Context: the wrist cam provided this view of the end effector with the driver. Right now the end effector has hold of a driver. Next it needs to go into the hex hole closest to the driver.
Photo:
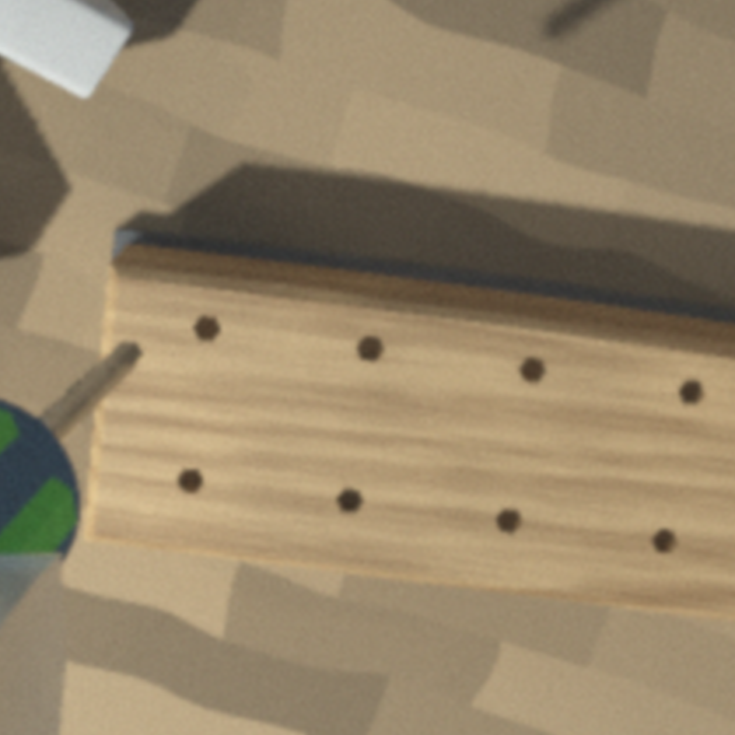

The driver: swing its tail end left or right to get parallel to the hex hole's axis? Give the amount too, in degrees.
Right, 2.4°

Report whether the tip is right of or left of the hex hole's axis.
Left

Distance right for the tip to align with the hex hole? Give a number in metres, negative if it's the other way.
0.0060

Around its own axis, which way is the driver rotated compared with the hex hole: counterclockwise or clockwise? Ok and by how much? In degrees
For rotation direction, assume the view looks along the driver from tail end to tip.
Unclear from this view: somewhere between 7.0° clockwise and 28.0° counterclockwise. I'd look again from closer, or from another side.

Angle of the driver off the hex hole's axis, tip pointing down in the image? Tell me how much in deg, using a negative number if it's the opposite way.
2.8

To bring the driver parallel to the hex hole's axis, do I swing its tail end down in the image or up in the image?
Down

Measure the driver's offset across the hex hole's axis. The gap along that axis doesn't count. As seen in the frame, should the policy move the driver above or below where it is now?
Below
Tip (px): [129, 353]
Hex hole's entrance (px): [207, 328]
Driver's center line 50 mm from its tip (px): [46, 432]
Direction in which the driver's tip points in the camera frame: [0.04, -0.27, 0.96]

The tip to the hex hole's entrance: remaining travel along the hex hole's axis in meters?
Can't tell exactly when looking along the axis: probably 0.0210 to 0.0500 m. A look from the side would settle it.
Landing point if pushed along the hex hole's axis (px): [166, 293]
